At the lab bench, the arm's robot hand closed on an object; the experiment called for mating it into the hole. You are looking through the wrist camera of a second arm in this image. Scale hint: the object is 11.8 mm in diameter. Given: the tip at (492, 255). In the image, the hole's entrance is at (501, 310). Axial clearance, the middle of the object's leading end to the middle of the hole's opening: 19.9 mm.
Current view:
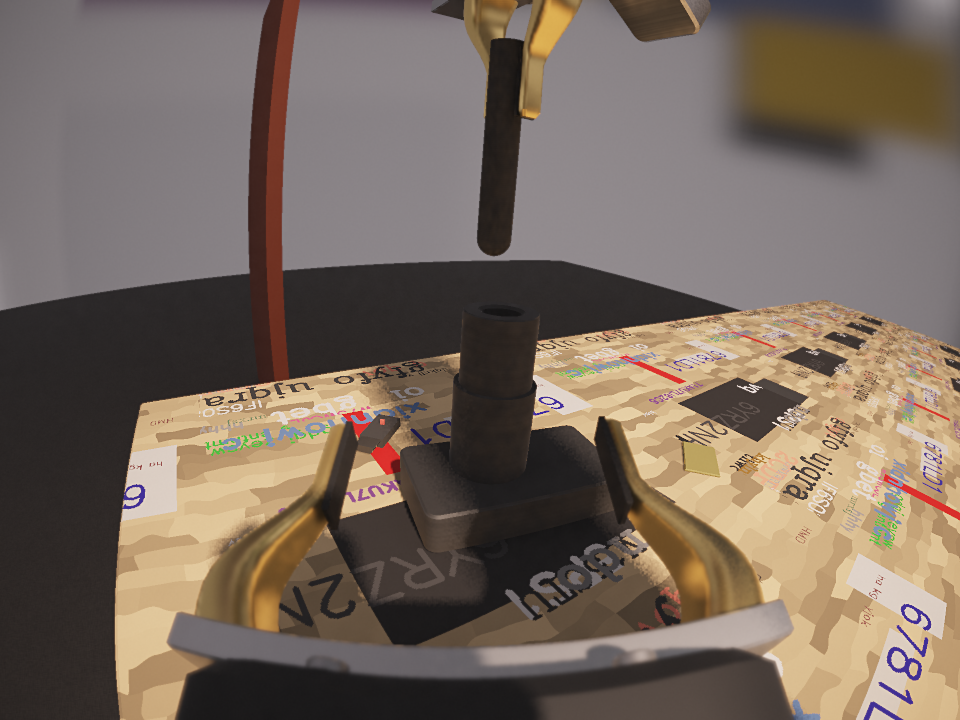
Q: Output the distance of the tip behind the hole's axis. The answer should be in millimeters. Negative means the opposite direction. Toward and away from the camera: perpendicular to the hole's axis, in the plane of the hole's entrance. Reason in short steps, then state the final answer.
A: Tip at (492, 255), hole at (501, 310)
Gap along the axis ≈ 19.9 mm
Pushed straight in, it lands at (488, 311)
Its miss has a component of 2.0 px toward the viewer
Scale that way ≈ 0.67 px/mm
Offset = 2.0 / 0.67 = 3.0 mm
Final answer: -3.0
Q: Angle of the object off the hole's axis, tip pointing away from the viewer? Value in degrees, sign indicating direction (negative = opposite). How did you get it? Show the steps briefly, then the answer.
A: If it were straight, the object would be seen about 83° from end-on
It's seen about 77° from end-on
Its rear end leans 83 - 77 = 6° toward the viewer, so its tip points away from the viewer
Final answer: 6
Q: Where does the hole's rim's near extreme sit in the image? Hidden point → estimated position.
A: (501, 315)
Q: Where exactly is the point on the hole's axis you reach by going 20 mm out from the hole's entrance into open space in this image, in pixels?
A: (506, 255)
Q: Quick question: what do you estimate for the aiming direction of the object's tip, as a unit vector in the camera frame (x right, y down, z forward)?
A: [-0.07, 0.89, 0.45]
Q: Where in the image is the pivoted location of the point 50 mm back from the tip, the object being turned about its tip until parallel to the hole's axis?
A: (503, 112)
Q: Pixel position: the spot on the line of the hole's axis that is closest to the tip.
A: (506, 255)
